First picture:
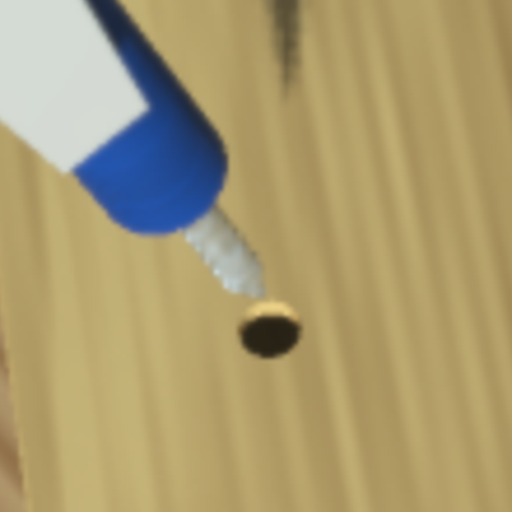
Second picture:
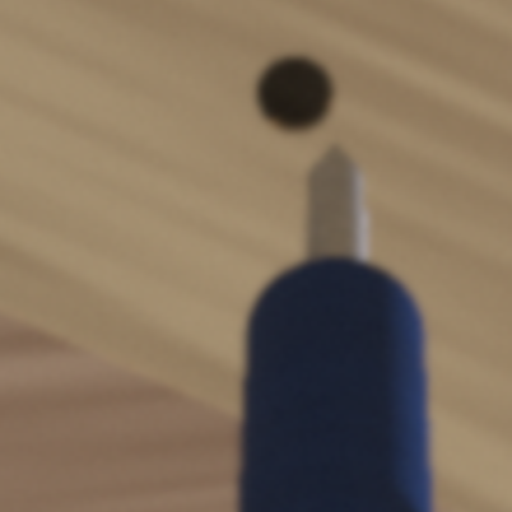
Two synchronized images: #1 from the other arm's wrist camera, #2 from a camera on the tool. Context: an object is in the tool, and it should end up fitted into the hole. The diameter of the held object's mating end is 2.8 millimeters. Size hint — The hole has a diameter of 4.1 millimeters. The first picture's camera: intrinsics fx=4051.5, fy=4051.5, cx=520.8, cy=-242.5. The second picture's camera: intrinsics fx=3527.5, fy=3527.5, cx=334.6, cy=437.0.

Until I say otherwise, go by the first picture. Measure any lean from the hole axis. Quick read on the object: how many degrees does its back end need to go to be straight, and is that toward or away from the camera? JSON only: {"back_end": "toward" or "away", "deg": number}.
{"back_end": "away", "deg": 4}
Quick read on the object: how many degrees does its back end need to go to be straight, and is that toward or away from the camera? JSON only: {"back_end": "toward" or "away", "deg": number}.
{"back_end": "away", "deg": 4}
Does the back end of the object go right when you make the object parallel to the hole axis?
Yes
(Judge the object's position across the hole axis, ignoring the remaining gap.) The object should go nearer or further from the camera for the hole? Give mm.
Further, 2.0 mm.
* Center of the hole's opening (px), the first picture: (269, 329)
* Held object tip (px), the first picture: (261, 295)
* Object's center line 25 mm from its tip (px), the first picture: (137, 140)
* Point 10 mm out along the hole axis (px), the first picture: (258, 257)
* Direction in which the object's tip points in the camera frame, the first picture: [0.23, 0.47, 0.85]
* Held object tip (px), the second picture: (335, 146)
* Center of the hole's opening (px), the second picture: (294, 94)
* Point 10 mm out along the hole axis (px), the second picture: (301, 131)
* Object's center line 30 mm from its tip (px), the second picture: (335, 443)
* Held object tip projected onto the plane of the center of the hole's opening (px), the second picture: (327, 114)
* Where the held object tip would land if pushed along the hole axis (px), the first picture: (271, 357)
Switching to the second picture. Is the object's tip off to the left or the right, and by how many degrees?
The right, 2°
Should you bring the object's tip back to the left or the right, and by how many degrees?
The left, 2°
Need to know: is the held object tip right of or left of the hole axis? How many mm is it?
Right, 1.7 mm
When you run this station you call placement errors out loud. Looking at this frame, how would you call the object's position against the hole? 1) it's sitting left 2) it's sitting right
2
